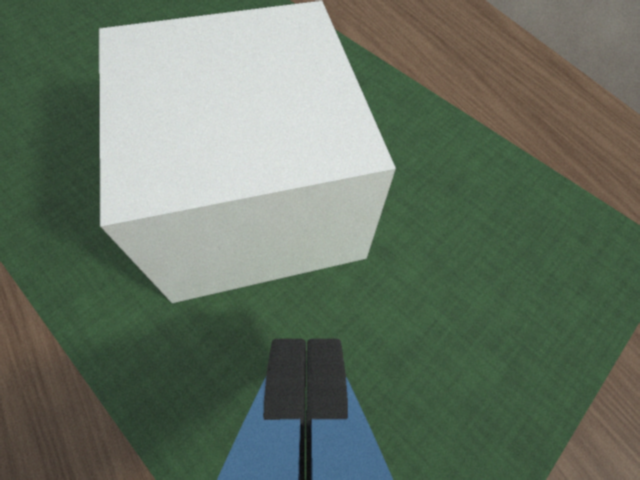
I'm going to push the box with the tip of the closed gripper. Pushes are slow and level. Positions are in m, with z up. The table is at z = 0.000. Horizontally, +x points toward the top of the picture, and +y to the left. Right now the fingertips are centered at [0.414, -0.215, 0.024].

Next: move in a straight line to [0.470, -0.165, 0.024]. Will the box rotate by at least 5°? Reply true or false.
true

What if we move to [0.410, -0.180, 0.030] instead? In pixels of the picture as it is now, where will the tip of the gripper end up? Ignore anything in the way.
[177, 381]

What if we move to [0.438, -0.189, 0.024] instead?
[226, 291]

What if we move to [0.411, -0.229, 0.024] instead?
[351, 379]
